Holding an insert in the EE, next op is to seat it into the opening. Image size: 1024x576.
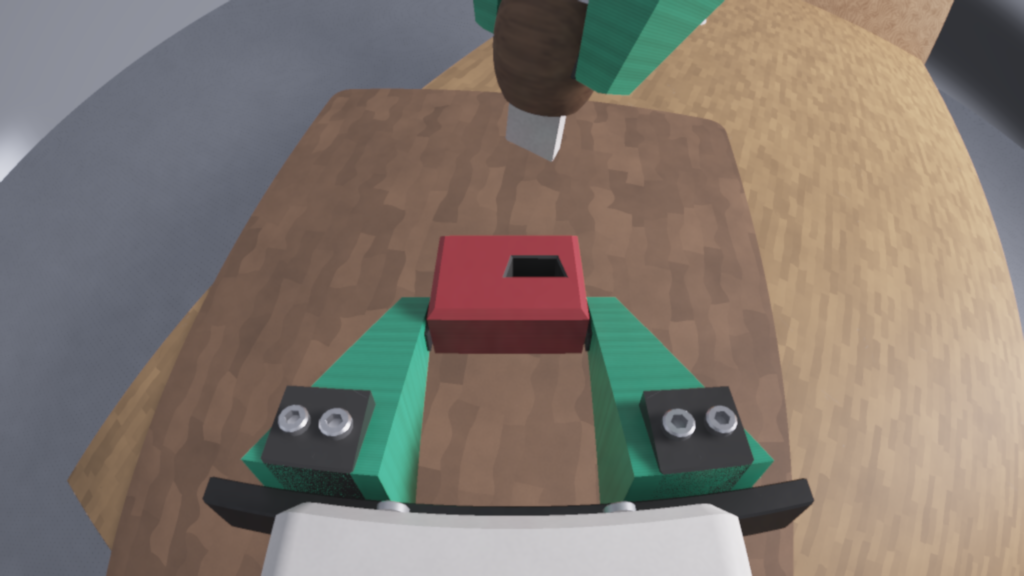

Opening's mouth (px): (535, 266)
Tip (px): (534, 145)
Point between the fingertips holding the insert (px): (542, 56)
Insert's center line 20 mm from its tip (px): (546, 68)
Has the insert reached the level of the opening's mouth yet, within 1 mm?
No
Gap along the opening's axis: 0.0282 m
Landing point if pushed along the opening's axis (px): (531, 237)
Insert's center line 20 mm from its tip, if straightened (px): (537, 63)
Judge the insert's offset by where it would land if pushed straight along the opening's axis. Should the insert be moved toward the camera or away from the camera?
toward the camera
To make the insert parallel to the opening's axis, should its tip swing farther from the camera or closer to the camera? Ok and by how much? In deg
6° closer
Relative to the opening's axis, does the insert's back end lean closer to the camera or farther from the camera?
Closer
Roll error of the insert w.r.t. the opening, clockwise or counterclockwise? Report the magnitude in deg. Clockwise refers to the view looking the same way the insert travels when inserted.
35° clockwise
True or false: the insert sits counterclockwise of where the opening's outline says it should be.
False.
